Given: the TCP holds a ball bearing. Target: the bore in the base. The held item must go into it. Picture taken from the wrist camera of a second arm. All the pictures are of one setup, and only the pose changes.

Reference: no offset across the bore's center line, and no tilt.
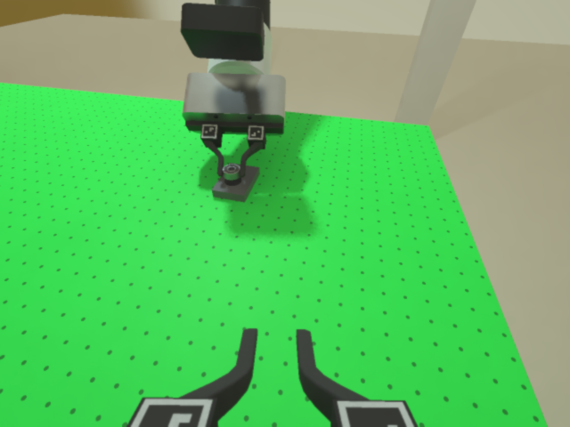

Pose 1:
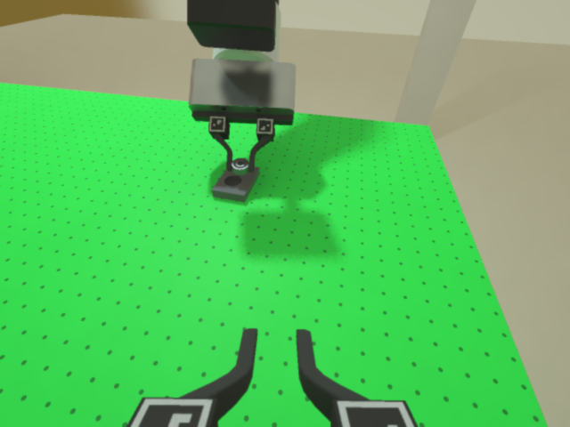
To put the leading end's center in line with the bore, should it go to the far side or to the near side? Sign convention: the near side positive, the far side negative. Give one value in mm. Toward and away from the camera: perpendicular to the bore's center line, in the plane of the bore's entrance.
+2
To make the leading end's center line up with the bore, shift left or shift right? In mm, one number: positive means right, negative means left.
-10
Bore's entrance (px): (233, 180)

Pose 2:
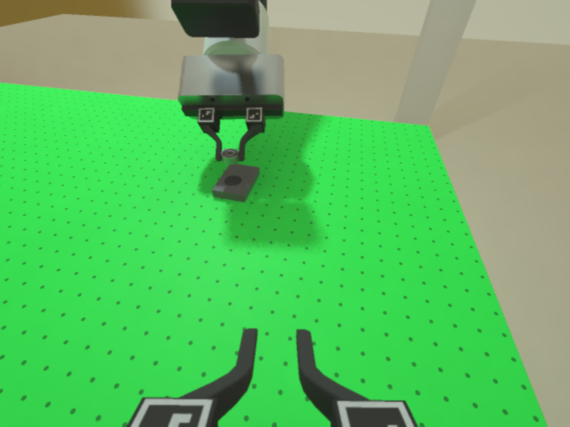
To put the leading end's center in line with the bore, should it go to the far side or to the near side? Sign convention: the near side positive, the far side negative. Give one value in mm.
+2
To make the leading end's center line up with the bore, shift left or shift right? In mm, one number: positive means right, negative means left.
0
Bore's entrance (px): (233, 180)

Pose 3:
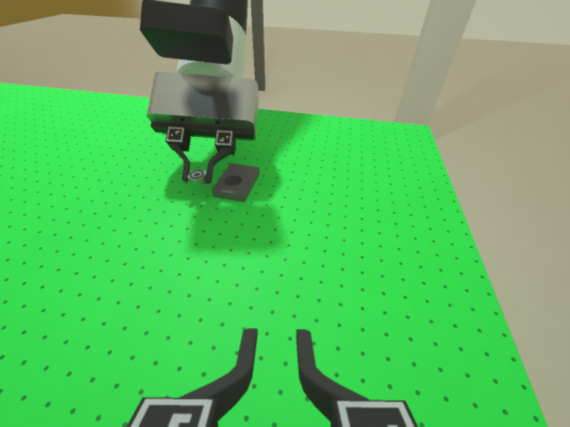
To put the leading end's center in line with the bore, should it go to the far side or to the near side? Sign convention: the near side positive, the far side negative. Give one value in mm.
-4
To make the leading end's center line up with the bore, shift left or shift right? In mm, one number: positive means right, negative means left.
+33
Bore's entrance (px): (233, 180)

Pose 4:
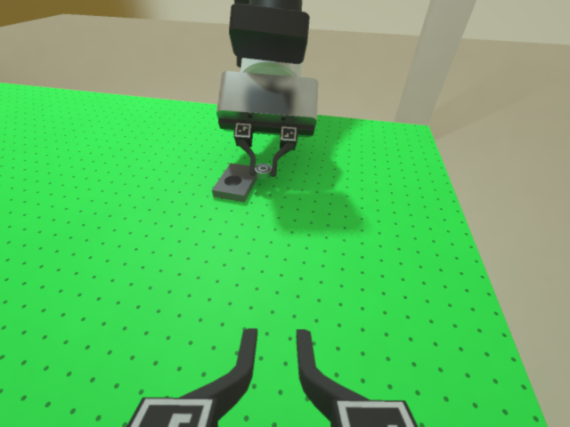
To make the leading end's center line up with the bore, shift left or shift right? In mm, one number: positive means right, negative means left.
-32
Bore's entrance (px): (233, 180)

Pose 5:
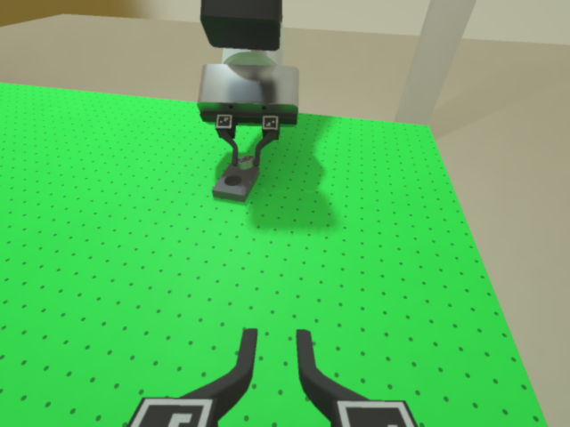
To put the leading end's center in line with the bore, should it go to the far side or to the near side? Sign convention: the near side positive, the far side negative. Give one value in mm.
+5
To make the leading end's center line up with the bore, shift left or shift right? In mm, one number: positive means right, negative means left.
-17
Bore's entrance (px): (233, 180)

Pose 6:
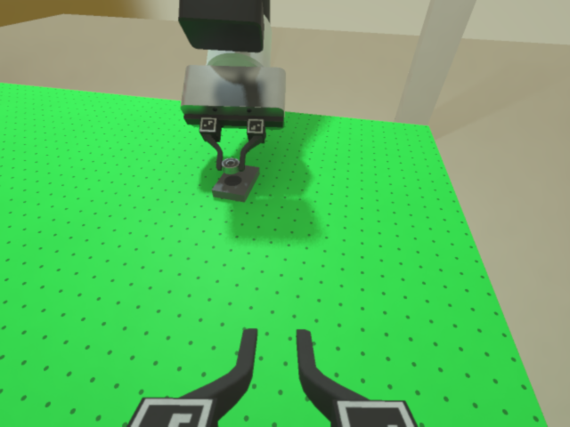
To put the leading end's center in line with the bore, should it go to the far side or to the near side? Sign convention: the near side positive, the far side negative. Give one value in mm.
0
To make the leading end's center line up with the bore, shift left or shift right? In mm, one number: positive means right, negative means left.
0
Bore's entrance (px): (233, 180)

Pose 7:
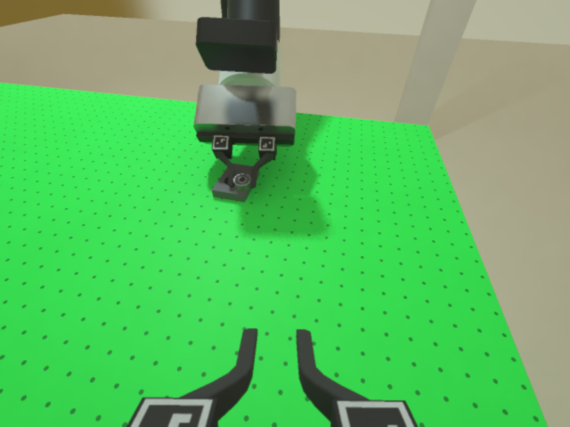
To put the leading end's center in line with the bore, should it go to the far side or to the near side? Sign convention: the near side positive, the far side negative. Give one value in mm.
-11
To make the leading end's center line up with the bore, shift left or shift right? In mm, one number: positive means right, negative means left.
-10
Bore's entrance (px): (233, 180)
